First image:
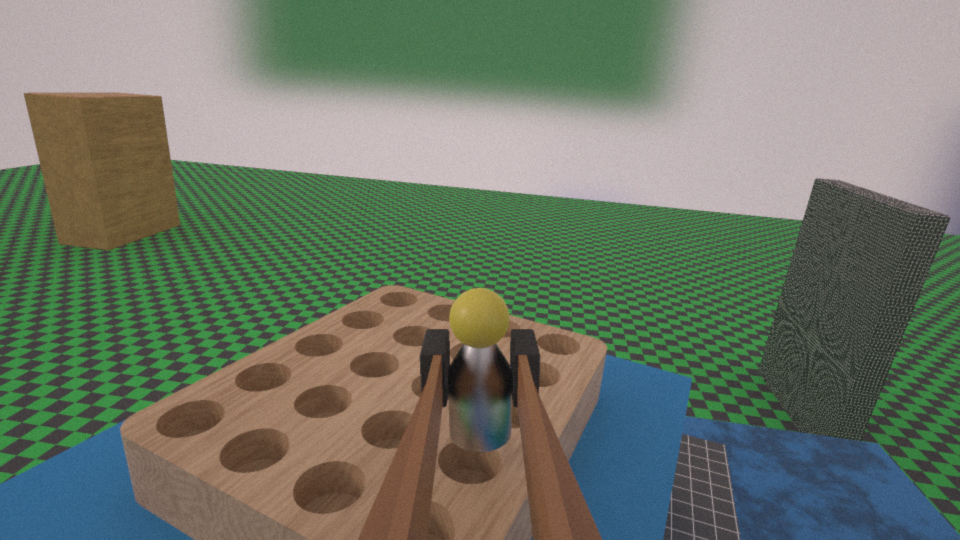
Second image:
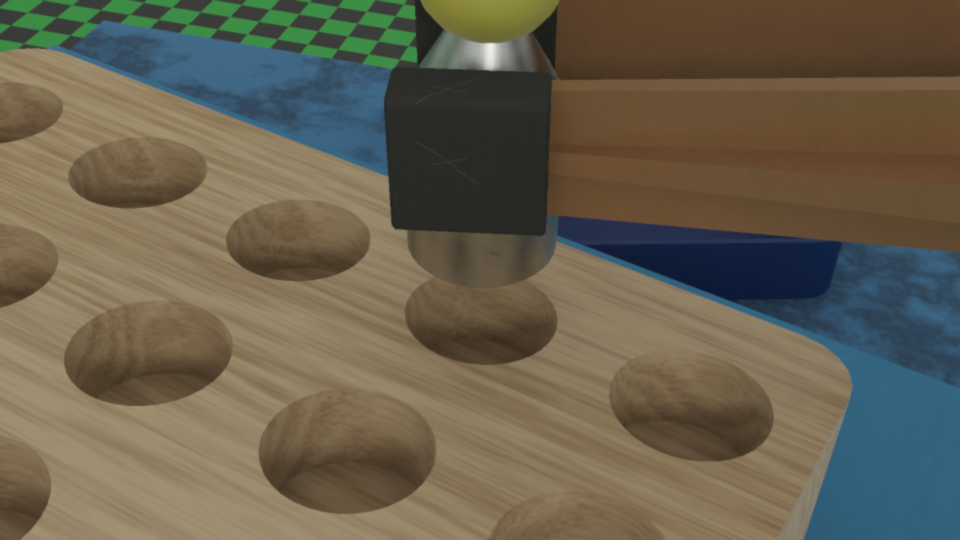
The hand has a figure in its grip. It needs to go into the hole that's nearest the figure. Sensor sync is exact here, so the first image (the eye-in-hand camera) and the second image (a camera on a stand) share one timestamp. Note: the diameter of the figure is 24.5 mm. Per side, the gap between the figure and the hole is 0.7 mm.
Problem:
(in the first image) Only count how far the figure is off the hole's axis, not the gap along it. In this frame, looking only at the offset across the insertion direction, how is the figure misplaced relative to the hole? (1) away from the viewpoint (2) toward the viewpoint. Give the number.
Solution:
1
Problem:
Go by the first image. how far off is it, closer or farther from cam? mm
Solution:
farther, 1 mm
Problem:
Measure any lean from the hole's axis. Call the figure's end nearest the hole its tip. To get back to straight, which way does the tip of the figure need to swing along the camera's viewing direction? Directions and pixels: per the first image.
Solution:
Away from the camera
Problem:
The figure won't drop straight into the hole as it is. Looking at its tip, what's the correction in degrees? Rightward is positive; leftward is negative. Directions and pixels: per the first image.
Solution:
-4°
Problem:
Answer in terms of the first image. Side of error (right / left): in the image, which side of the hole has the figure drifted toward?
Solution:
Right
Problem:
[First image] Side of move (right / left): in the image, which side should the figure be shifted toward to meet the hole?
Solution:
Left
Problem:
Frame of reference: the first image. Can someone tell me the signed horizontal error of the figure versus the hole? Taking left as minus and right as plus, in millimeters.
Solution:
+3 mm
